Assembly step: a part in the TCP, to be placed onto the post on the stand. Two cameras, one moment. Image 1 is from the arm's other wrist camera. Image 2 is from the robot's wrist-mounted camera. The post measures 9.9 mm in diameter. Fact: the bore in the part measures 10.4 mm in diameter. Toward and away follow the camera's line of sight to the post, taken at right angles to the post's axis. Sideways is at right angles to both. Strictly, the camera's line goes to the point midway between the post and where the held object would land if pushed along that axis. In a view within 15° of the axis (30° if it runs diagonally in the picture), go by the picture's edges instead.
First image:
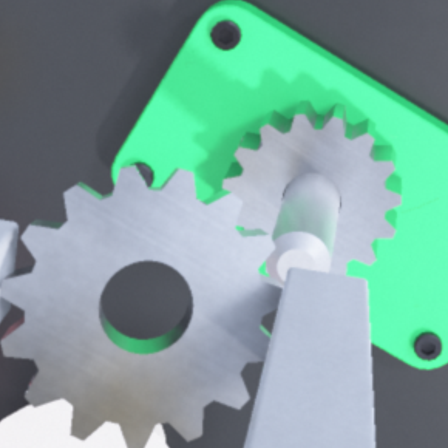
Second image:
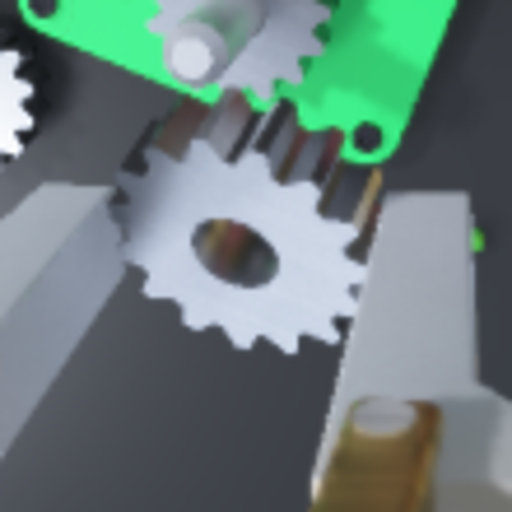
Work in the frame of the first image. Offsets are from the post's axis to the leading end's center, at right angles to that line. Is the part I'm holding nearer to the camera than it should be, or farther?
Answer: It's nearer than it should be.
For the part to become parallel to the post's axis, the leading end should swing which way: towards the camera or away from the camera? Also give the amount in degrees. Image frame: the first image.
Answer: 20° towards
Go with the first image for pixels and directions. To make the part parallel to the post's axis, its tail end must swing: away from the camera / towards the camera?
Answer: Away
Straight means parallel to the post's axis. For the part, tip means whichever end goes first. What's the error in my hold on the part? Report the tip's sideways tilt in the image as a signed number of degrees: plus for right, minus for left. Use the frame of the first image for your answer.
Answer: -7°
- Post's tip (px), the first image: (296,267)
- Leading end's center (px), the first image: (145,295)
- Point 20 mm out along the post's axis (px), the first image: (283,327)
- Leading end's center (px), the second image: (263,198)
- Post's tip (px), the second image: (191,58)
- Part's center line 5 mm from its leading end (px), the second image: (248,227)
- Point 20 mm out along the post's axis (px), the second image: (151,101)
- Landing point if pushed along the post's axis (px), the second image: (308,111)
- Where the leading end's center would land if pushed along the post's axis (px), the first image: (193,202)
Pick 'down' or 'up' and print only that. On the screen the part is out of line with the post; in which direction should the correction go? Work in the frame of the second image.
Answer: up
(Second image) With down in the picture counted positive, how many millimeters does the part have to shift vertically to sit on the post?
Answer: -8 mm
